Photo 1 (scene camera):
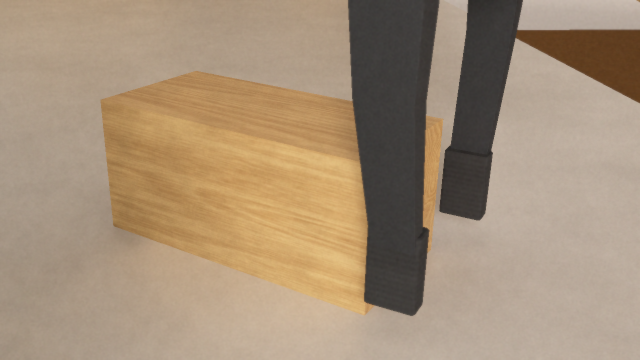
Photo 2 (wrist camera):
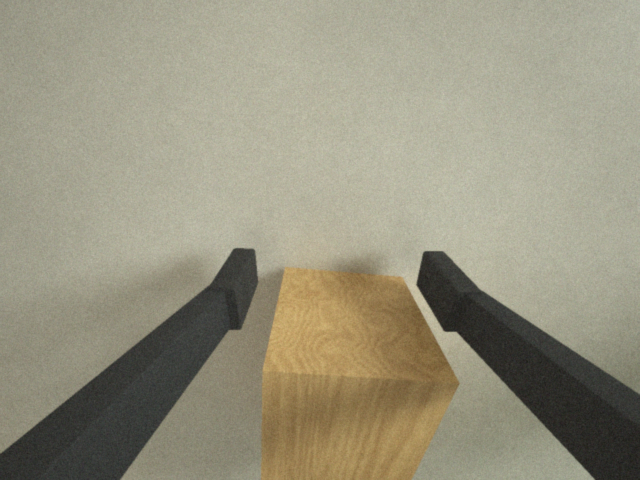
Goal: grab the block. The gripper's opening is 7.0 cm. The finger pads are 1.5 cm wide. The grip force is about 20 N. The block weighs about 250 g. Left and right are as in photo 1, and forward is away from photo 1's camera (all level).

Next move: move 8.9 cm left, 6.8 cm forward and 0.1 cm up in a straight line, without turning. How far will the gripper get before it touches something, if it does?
About 0.9 cm
